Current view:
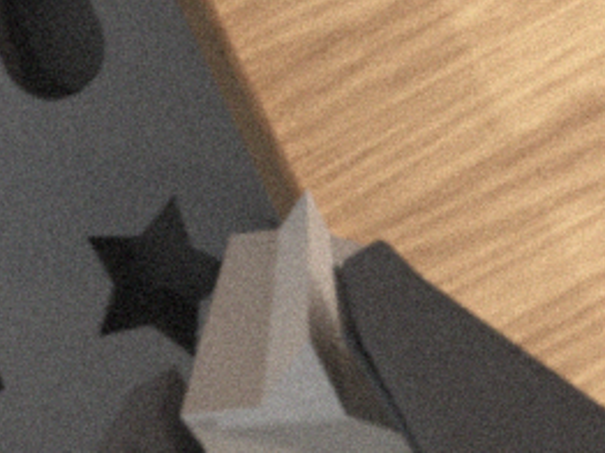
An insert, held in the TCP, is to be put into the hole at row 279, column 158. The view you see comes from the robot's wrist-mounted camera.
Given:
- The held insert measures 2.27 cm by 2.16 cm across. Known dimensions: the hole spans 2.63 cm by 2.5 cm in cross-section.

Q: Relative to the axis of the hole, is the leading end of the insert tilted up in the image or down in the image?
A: Up

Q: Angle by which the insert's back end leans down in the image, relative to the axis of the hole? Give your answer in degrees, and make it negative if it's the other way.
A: 2

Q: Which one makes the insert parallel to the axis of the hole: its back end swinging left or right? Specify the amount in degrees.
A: Right, 1°

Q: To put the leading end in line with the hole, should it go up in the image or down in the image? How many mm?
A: Down, 4 mm

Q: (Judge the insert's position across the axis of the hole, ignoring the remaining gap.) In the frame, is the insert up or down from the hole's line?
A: It's up from the line in the frame.

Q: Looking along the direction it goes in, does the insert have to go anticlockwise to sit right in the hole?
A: No

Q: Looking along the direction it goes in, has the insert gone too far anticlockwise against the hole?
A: Yes

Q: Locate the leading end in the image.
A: (302, 266)

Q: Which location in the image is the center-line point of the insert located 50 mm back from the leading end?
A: (301, 389)

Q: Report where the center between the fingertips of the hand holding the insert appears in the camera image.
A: (298, 391)

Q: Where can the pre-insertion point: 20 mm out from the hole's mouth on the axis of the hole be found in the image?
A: (141, 313)

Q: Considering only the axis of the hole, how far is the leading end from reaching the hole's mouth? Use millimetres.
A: 7 mm

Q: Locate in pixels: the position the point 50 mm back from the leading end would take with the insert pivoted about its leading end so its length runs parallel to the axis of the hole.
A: (305, 372)

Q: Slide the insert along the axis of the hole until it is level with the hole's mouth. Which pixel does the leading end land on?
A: (302, 255)
